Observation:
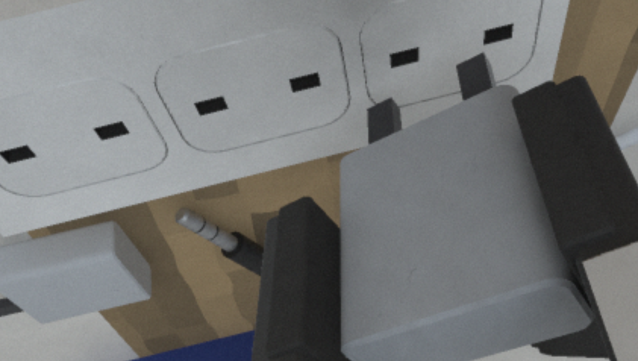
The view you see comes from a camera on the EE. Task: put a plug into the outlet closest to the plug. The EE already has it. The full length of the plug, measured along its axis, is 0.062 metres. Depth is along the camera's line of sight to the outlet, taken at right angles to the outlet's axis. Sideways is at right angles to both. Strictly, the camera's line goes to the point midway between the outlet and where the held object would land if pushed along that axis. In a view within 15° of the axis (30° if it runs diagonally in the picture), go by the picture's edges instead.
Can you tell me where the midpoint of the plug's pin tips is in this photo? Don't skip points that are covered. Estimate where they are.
[426, 86]

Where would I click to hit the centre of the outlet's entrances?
[451, 46]

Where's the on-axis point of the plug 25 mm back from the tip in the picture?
[438, 168]

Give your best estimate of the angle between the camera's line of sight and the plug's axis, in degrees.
40

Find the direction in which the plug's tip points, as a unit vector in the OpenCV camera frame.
[0.00, -0.76, 0.65]

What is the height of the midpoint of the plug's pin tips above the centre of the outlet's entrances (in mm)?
10

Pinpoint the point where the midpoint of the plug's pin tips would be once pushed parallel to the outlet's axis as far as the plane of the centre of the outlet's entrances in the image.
[414, 55]

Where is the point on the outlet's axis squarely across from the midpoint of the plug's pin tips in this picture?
[464, 76]

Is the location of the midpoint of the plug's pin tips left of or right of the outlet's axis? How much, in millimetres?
8 mm left

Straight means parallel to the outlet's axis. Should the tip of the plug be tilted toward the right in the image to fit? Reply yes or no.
no

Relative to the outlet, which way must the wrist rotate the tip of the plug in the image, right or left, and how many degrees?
Left, 8 degrees

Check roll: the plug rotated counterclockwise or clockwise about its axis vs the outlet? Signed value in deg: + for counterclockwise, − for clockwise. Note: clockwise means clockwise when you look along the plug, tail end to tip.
+25

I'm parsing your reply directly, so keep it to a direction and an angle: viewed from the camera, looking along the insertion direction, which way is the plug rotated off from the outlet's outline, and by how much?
counterclockwise 25°

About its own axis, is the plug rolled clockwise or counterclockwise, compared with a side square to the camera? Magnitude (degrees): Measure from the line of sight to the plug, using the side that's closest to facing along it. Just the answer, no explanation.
21° counterclockwise

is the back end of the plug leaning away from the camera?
no

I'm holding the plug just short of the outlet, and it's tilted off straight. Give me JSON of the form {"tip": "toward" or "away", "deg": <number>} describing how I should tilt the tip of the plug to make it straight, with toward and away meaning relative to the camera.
{"tip": "toward", "deg": 11}
